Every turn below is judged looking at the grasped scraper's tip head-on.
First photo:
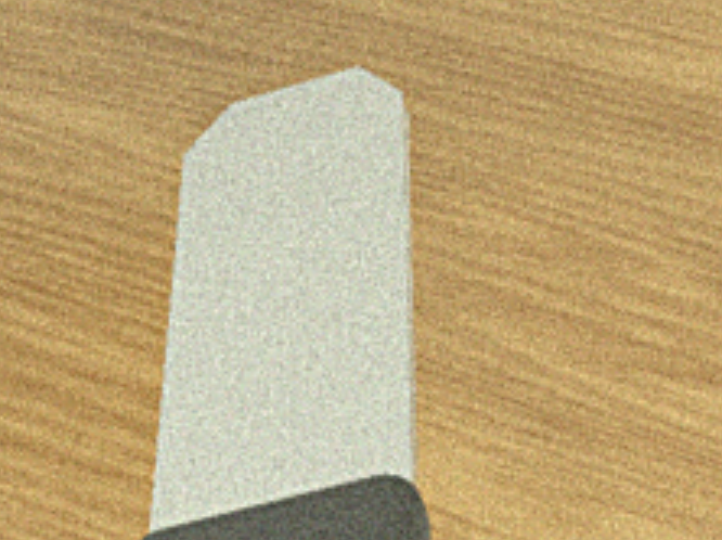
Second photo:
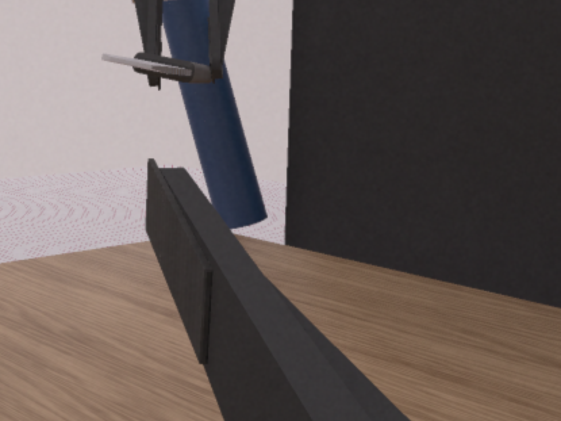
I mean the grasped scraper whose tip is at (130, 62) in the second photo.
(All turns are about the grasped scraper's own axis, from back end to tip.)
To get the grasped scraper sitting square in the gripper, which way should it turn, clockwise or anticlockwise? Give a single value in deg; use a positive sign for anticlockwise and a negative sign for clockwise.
19

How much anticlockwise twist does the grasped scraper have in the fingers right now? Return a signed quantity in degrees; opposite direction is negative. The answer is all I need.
-19
